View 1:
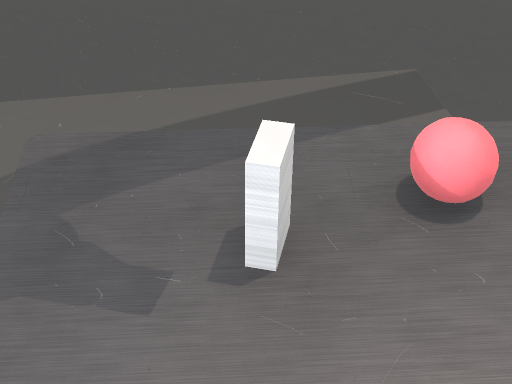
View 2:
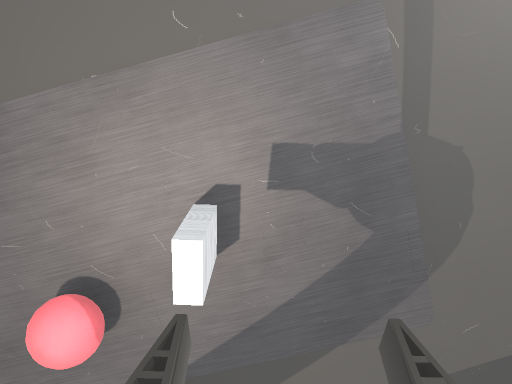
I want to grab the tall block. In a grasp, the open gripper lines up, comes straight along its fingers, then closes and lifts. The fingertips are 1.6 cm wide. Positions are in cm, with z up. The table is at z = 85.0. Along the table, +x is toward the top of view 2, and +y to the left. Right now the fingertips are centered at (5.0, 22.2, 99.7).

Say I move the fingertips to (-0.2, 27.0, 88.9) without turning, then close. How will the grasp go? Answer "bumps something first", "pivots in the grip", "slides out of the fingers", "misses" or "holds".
misses

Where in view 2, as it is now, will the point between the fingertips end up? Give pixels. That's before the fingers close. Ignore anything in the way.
(197, 298)

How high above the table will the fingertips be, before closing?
3.9 cm

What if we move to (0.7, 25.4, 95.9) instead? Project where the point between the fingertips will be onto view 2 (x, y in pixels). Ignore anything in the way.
(206, 362)
